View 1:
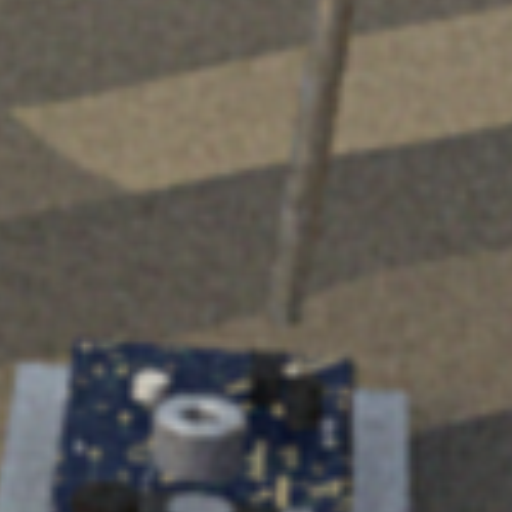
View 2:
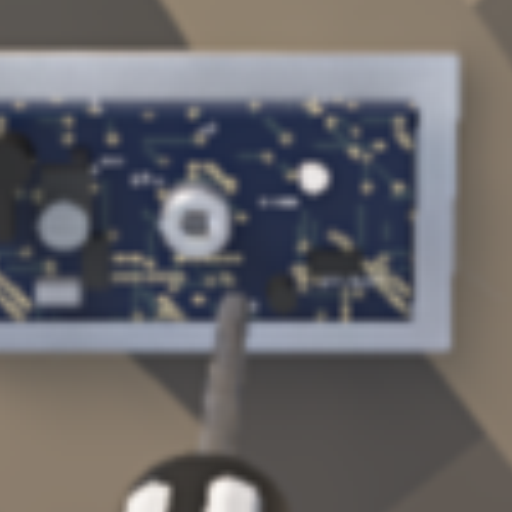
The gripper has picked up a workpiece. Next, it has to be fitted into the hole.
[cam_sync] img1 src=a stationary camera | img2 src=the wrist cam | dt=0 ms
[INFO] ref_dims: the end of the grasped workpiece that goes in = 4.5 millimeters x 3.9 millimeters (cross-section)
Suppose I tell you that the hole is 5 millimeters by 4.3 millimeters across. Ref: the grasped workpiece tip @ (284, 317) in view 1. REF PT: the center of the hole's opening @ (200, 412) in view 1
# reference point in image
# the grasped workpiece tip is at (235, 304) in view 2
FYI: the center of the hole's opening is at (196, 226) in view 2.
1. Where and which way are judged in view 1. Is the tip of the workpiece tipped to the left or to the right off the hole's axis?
left
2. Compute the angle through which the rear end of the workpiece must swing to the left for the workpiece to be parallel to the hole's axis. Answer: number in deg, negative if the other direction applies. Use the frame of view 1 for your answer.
3.4
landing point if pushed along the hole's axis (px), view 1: (277, 399)
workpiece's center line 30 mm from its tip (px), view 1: (321, 84)
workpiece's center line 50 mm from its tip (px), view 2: (214, 469)
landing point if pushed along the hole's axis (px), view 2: (232, 281)
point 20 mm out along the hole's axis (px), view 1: (213, 253)
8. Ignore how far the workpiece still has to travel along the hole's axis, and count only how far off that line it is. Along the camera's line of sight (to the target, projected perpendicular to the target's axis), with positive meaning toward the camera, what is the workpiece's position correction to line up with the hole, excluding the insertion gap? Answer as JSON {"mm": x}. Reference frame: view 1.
{"mm": 5.5}
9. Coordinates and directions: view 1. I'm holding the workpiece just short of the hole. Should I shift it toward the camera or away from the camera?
I should shift it toward the camera.
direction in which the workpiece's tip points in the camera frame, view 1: [-0.07, 0.85, 0.53]
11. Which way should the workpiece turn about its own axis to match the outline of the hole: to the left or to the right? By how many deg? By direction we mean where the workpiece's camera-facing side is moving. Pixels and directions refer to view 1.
Unclear from this view: probably between 19.0 degrees left and 21.0 degrees right. I'd look again from closer, or from another side.
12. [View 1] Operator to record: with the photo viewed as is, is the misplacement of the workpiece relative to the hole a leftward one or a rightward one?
Rightward
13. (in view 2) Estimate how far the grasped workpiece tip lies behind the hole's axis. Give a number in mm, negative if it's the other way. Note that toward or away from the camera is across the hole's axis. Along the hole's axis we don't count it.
9.1
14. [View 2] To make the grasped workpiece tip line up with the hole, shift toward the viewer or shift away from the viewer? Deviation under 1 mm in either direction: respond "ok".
toward
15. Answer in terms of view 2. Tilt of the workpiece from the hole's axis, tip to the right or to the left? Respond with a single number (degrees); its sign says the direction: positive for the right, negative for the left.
5.1
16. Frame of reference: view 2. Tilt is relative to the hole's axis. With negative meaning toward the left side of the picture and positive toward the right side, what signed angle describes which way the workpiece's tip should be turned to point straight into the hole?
-5.1°
